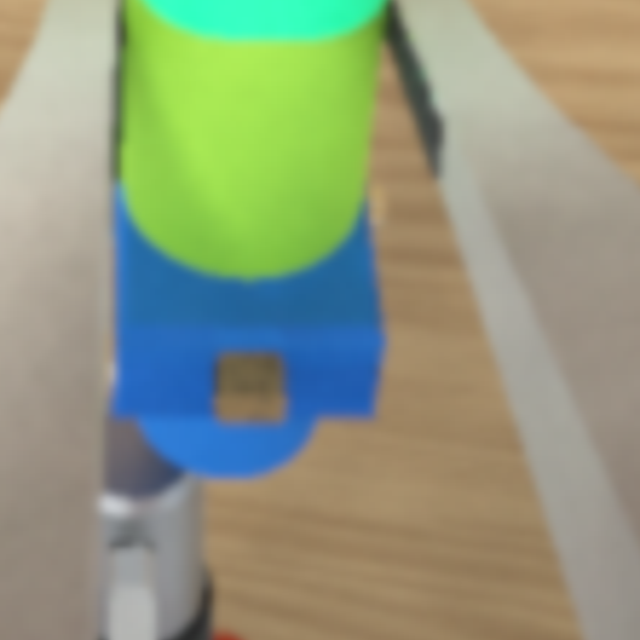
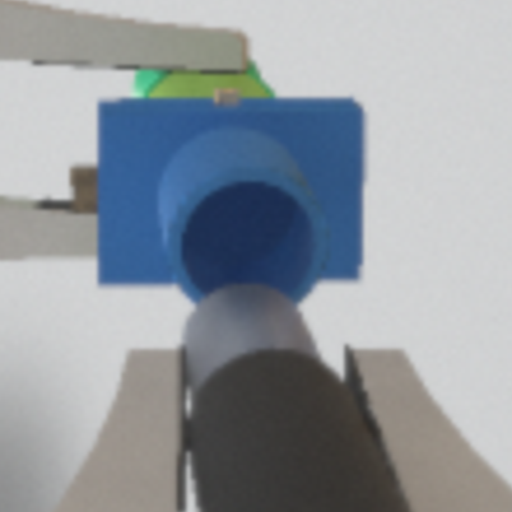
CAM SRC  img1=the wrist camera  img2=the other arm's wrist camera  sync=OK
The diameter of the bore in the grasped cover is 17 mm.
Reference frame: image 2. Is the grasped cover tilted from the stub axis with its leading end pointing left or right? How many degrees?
left, 1 degree
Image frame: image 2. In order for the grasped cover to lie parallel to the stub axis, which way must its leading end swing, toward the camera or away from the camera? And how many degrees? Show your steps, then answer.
Leading end at [248, 246]
50 mm back along its center line: [215, 155]
If it were straight, that would be at [215, 165]
The difference has a component of 9.4 px toward the camera
At about 6.22 px/mm, that's 9.4 / 6.22 = 1.5 mm
Its rear end leans asin(1.5 / 50) = 2° that way, so its leading end points away from the camera
Answer: toward, 2 degrees
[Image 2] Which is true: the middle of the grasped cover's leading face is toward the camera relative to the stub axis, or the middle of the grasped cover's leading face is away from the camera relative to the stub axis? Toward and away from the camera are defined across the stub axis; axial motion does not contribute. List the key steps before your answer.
Image 2: leading end at [248, 246], stub at [244, 342]
Image 1: leading end at [226, 396], stub at [134, 445]
Let g be the gap along the axis, d the offset away from image 2's camera, and s the offset to the right in image 2
s ≈ 4.4 mm
In image 2 it looks 11.2 mm out along the axis: 0.33 g - 0.94 d + 0.03 s = 11.2
In image 1 it looks 4.7 mm out along the axis: 0.56 g + 0.29 d + 0.78 s = 4.7
Solving: g = 7.1 mm, d = -9.3 mm
Answer: toward
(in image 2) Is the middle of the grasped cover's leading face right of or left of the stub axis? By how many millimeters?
right, 4.4 mm
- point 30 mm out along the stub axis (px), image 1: [129, 268]
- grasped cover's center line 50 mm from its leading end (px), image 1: [250, 69]
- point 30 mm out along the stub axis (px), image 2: [222, 274]
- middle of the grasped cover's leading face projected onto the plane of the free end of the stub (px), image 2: [254, 261]
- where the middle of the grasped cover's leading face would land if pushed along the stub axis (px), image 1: [225, 435]
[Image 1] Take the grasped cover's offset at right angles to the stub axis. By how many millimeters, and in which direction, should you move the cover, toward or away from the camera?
1.3 mm toward the camera
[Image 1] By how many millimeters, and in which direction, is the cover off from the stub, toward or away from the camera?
1.3 mm away from the camera
